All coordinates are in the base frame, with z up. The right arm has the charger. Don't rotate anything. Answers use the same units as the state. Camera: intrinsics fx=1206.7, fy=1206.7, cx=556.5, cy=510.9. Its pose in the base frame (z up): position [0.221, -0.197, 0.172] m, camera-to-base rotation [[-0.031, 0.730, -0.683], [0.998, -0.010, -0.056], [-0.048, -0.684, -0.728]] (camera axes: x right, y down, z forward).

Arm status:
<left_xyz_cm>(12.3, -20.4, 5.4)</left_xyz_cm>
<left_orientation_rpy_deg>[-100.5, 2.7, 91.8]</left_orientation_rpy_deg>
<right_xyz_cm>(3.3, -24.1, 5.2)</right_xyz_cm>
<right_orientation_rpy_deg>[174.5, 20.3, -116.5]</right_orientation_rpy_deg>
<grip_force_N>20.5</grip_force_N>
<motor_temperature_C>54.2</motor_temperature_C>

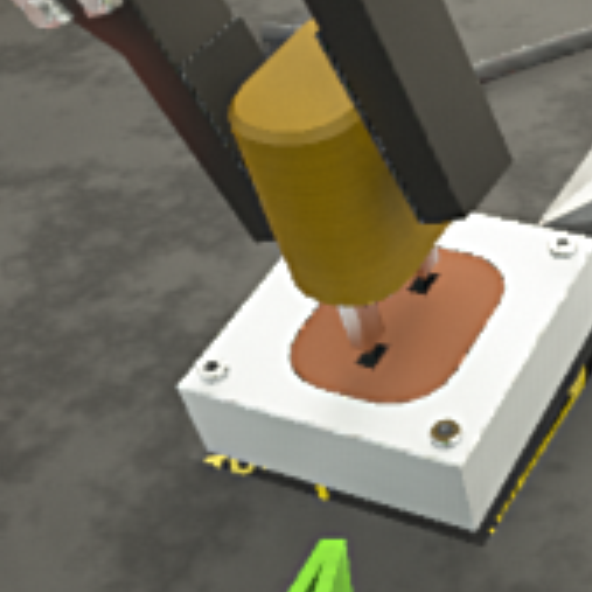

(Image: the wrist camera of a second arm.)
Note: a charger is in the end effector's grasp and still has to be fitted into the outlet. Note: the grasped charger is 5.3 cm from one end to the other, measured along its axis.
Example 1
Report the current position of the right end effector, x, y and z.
(3.3, -24.1, 5.2)
